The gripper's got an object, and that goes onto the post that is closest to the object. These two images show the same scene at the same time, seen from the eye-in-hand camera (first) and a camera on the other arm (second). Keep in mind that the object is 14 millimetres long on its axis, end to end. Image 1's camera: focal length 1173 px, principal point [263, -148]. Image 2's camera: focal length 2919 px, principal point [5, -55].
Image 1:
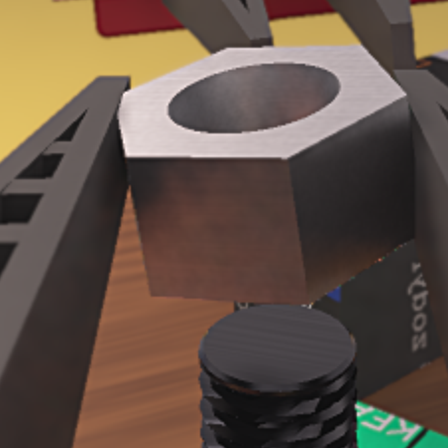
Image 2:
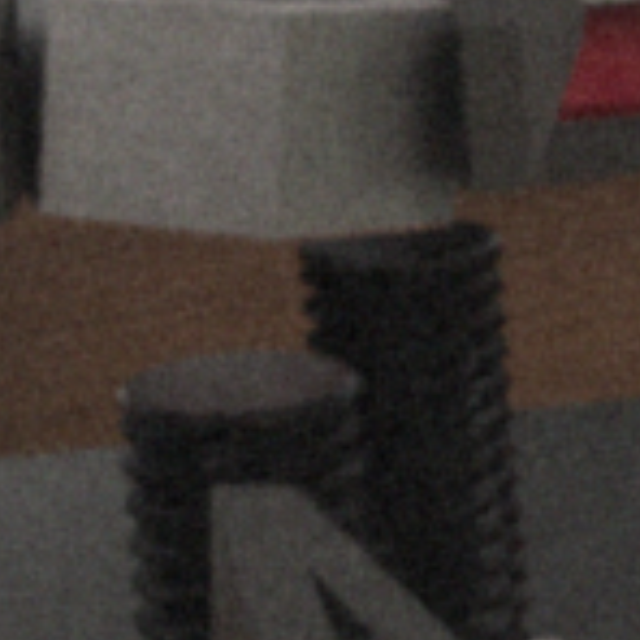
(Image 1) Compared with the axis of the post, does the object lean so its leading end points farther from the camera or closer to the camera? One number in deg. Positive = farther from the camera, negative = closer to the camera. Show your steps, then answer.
If it were straight, the object would be seen about 65° from end-on
It's seen about 62° from end-on
Its top leans 65 - 62 = 3° closer to the camera, so its leading end points farther from the camera
Answer: 3

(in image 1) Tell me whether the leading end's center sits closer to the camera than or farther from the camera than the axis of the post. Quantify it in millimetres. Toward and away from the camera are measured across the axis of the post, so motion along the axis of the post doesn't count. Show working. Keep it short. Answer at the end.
Image 1: leading end at [273, 228], post at [277, 341]
Image 2: leading end at [224, 201], post at [236, 380]
Let g be the gap along the axis, d the offset away from image 1's camera, and s the offset to the right in image 1
s ≈ -0.1 mm
In image 1 it looks 10.1 mm out along the axis: 0.87 g + 0.5 d = 10.1
In image 2 it looks 11.2 mm out along the axis: 0.96 g - 0.26 d + 0.01 s = 11.2
Solving: g = 11.6 mm, d = -0.1 mm
Answer: 0.1 mm closer

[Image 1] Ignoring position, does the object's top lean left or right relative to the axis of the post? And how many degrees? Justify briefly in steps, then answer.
Leading end at [273, 228]
10 mm back along its center line: [259, 131]
If it were straight, that would be at [272, 128]
The difference has a component of 13.0 px left
At about 10.49 px/mm, that's 13.0 / 10.49 = 1.2 mm
Its top leans asin(1.2 / 10) = 7° that way, so its leading end points right
Answer: 7° left
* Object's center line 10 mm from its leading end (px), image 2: [232, 44]
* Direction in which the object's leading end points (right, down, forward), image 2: [-0.04, 1.00, 0.08]
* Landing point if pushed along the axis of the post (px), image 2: [238, 380]
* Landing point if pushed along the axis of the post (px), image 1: [275, 341]
